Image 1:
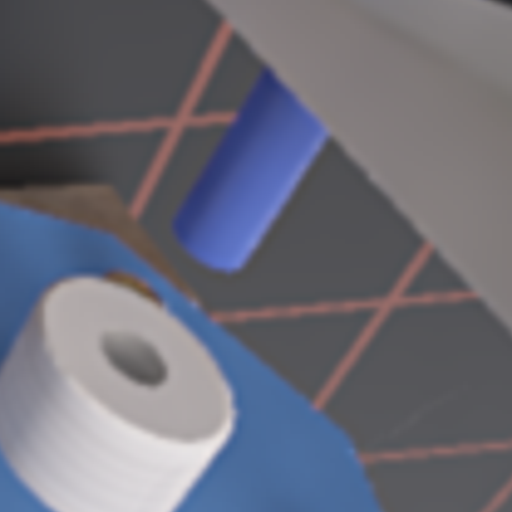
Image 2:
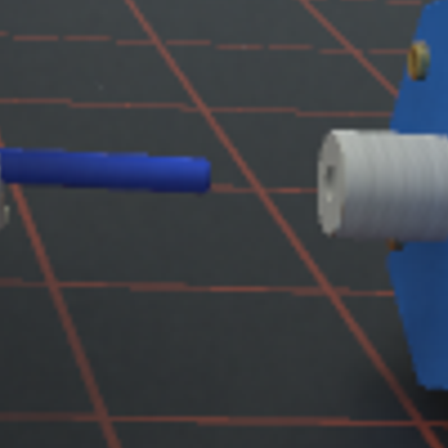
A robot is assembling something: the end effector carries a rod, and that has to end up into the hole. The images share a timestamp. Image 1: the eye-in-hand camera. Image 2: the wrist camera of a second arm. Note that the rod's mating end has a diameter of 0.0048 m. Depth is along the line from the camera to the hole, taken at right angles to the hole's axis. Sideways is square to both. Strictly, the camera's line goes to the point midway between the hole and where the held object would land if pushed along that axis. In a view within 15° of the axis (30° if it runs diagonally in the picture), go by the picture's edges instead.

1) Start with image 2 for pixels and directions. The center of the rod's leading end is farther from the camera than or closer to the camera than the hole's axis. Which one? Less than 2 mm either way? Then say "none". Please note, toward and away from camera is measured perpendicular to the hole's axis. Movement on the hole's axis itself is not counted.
none
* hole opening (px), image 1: (133, 356)
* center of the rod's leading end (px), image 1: (204, 244)
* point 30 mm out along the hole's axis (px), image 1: (267, 144)
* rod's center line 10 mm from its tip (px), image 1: (251, 169)
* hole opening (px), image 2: (329, 183)
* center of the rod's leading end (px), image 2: (208, 176)
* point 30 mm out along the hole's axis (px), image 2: (113, 171)
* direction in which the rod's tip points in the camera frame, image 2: [0.99, 0.06, 0.09]
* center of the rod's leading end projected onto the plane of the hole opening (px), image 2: (329, 183)
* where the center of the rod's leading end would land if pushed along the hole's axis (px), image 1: (133, 356)
